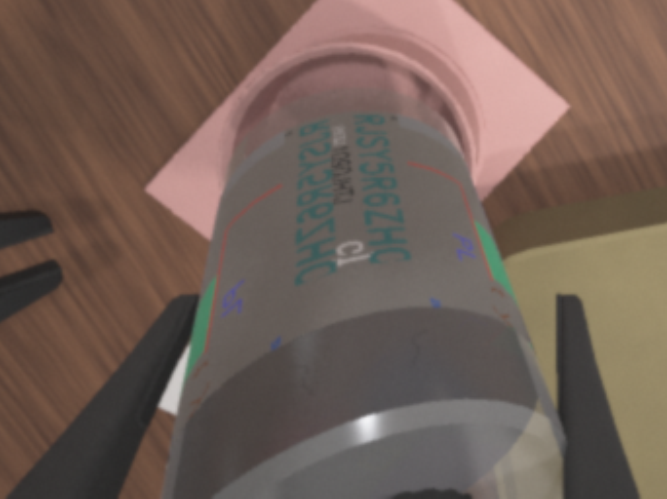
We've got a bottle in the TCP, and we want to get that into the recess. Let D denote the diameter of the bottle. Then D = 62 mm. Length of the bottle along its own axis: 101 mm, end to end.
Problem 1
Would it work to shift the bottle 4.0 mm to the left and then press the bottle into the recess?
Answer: Not yet. Swing the bottle's tail end 16° to the left and 20° toward the top of the picture, pivoting on its leading end. Then make that move, and push it straight in.
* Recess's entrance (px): [348, 168]
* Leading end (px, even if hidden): [350, 180]
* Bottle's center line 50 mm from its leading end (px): [364, 335]
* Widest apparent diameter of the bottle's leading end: 225 px
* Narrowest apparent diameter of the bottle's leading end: 167 px
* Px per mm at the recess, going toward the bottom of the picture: 3.3
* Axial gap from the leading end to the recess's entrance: 13.8 mm
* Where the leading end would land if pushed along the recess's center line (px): [362, 165]
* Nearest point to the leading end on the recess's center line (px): [335, 184]
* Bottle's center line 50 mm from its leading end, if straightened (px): [283, 270]
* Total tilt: 26°
